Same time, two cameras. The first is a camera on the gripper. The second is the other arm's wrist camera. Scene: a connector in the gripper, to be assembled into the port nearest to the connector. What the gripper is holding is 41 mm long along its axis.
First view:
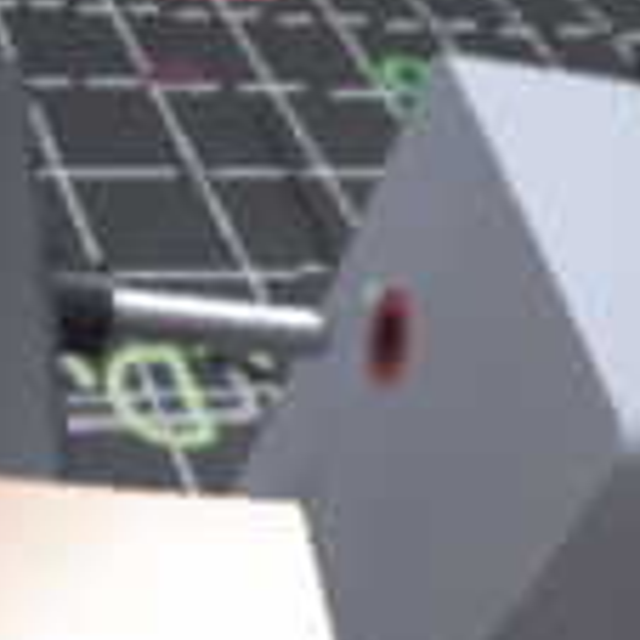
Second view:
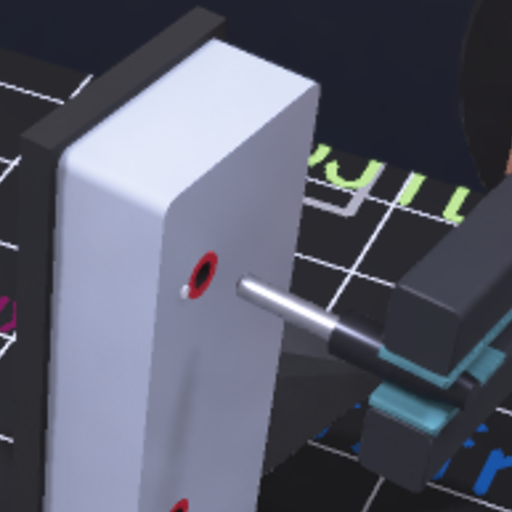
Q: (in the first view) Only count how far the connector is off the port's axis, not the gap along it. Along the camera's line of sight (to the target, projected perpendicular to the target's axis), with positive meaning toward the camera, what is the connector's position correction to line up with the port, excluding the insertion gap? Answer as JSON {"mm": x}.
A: {"mm": -1.5}
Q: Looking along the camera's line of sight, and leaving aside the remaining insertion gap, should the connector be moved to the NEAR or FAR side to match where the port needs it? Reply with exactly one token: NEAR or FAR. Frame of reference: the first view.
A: FAR
